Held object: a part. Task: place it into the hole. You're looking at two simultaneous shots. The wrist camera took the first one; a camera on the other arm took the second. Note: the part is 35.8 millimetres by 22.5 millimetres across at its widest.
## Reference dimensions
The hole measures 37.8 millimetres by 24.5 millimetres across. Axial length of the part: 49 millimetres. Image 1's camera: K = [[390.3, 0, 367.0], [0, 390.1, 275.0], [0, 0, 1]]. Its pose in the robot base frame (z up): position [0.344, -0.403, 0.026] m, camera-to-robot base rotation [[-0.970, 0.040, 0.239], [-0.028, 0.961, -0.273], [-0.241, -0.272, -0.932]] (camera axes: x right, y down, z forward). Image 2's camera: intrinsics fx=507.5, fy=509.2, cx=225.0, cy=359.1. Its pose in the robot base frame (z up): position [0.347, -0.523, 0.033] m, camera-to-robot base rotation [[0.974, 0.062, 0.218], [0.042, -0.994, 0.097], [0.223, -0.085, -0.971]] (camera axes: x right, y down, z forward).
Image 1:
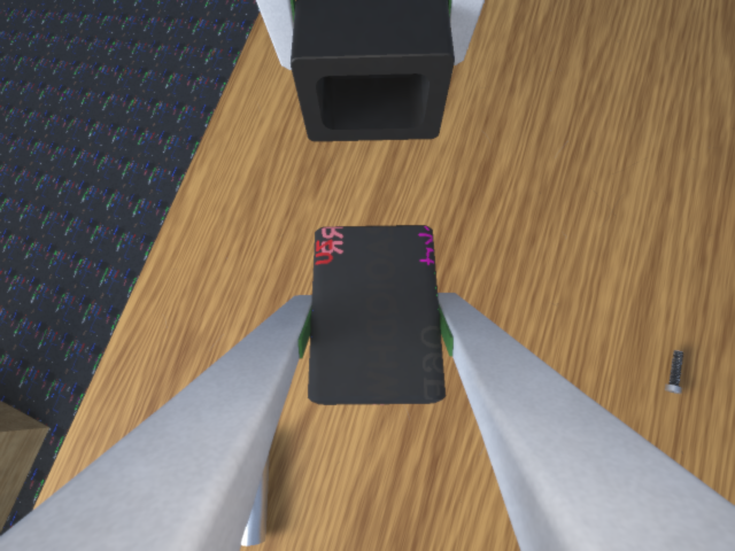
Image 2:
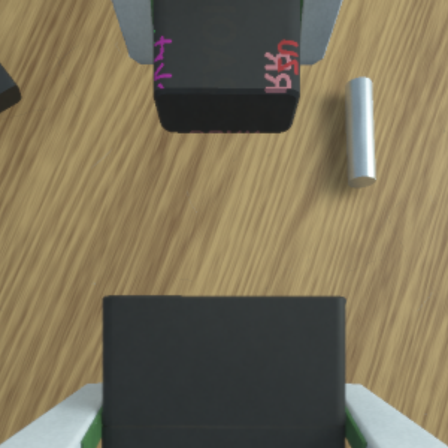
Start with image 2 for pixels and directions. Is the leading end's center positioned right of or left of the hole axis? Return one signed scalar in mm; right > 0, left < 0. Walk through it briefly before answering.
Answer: Leading end at (226, 115), hole at (224, 305)
Gap along the axis ≈ 49.7 mm
Pushed straight in, it lands at (225, 308)
Its miss has a component of 1.7 px right
Scale that way ≈ 4.0 px/mm
Offset = 1.7 / 4.0 = 0.4 mm
Answer: 0.4

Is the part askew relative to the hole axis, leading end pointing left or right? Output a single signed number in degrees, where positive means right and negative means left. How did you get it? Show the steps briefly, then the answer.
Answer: Leading end at (226, 115)
20 mm back along its center line: (226, 37)
If it were straight, that would be at (226, 37)
The difference has a component of 0.0 px right
At about 3.88 px/mm, that's 0.0 / 3.88 = 0.0 mm
Its tail end leans asin(0.0 / 20) = 0° that way
Answer: 0

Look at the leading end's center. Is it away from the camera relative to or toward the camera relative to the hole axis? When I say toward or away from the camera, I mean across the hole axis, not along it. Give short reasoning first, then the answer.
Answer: Image 2: leading end at (226, 115), hole at (224, 305)
Image 1: leading end at (373, 241), hole at (372, 104)
Let g be the gap along the axis, d the offset away from image 2's camera, and s the offset to the right in image 2
s ≈ 0.4 mm
In image 2 it looks 48.6 mm out along the axis: 0.99 g - 0.11 d = 48.6
In image 1 it looks 40.3 mm out along the axis: 0.71 g + 0.71 d = 40.3
Solving: g = 49.9 mm, d = 6.9 mm
Answer: away

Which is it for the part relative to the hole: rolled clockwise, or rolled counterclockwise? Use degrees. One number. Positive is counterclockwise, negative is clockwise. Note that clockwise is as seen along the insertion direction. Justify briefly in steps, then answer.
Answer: Across its leading end, its midline runs from (160, 114) to (292, 115)
Matched to the hole, that would run from (160, 114) to (292, 115)
So it's rolled about 0°
Answer: 0
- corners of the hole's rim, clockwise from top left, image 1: (313, 76), (431, 73), (423, 127), (323, 130)
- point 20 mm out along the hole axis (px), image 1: (373, 150)
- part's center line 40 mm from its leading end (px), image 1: (376, 367)
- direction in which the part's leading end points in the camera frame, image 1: [-0.01, -0.93, 0.36]
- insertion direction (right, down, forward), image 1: [-0.01, -0.93, 0.36]
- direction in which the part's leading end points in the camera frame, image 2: [0.00, 1.00, 0.00]
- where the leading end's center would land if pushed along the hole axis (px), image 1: (371, 119)

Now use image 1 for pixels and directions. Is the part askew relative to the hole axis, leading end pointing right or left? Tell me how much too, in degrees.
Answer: 0 degrees
